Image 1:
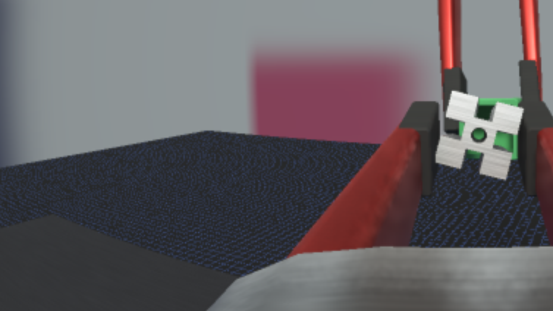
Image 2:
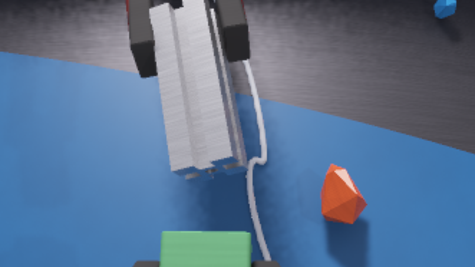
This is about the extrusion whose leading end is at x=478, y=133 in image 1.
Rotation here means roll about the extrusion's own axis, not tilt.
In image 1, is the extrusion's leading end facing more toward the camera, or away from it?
away
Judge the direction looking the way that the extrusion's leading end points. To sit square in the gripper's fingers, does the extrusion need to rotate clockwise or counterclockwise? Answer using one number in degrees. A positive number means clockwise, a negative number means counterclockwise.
-14.4
